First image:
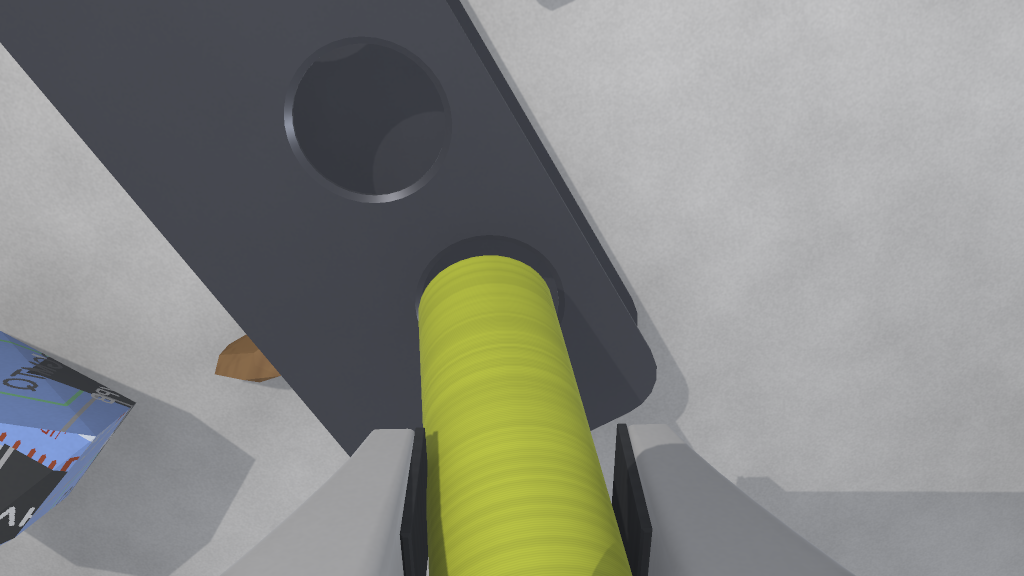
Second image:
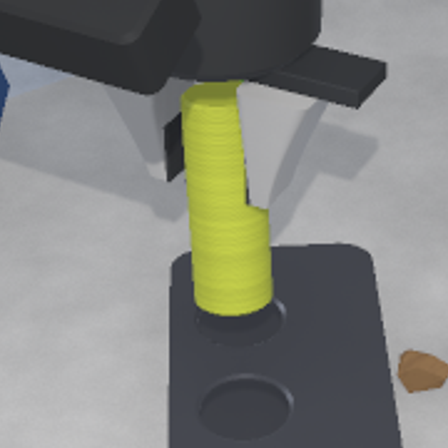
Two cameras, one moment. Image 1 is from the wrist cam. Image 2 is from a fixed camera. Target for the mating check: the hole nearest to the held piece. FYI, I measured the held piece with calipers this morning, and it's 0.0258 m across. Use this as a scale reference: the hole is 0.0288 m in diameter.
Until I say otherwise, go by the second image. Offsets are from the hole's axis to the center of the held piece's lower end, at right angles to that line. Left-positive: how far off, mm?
1.9 mm
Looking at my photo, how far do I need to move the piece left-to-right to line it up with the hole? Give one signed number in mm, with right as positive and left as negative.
+1.9 mm
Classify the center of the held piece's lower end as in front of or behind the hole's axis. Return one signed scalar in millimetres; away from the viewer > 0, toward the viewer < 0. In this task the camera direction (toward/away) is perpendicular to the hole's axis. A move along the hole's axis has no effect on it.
-4.9
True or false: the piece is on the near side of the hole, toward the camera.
True
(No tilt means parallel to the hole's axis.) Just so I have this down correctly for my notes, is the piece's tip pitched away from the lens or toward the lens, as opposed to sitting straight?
Toward
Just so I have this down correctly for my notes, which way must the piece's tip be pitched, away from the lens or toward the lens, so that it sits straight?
Away
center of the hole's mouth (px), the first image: [490, 304]
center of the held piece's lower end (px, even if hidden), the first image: [485, 308]
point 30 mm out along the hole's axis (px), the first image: [489, 382]
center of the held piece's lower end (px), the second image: [233, 299]
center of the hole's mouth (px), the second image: [240, 317]
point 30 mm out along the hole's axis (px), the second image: [237, 246]
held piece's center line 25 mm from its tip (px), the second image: [229, 231]
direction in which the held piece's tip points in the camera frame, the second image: [0.02, 0.89, 0.46]
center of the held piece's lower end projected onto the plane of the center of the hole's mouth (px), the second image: [235, 326]
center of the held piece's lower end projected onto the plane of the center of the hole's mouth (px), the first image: [486, 282]
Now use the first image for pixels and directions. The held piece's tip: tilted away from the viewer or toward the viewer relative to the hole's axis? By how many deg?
9 degrees toward
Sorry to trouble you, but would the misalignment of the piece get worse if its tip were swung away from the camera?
No
